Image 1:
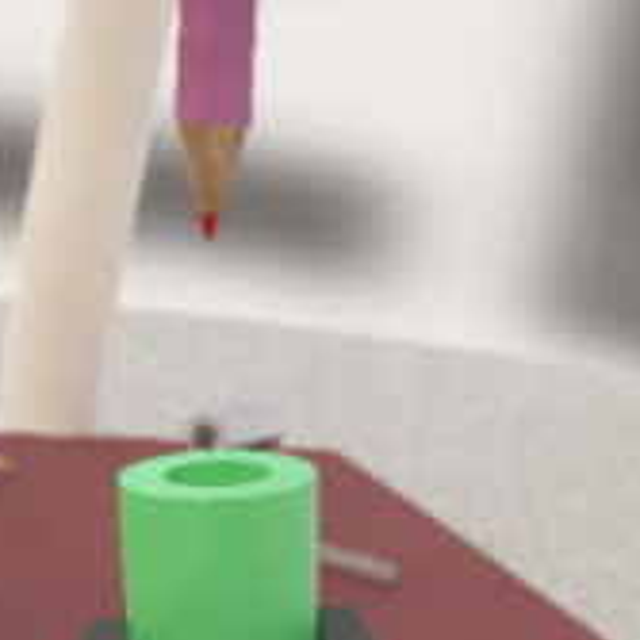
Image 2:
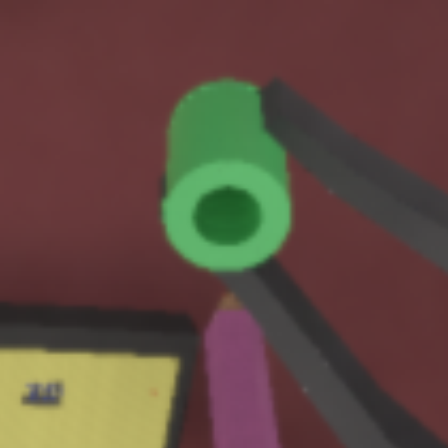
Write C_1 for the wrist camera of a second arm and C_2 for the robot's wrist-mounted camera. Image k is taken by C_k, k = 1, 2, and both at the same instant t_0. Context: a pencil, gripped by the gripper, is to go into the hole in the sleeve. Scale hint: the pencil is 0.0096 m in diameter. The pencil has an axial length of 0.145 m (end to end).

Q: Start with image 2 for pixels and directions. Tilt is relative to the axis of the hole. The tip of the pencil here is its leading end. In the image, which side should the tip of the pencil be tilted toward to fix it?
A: Right

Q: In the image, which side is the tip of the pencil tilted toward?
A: Left

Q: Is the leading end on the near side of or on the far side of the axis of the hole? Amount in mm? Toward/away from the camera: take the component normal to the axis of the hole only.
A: 0 mm

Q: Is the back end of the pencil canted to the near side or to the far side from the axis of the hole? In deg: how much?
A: near side, 2°
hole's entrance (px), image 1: [217, 473]
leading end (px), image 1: [208, 240]
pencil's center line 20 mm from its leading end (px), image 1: [215, 74]
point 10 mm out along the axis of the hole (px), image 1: [214, 394]
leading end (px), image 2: [228, 292]
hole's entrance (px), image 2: [227, 216]
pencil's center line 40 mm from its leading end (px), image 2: [242, 413]
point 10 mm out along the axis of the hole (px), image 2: [228, 241]
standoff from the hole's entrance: 29 mm
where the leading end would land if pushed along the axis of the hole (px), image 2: [226, 216]
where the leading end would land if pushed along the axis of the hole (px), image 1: [215, 473]

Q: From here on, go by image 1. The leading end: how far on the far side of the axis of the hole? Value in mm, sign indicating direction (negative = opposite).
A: 0
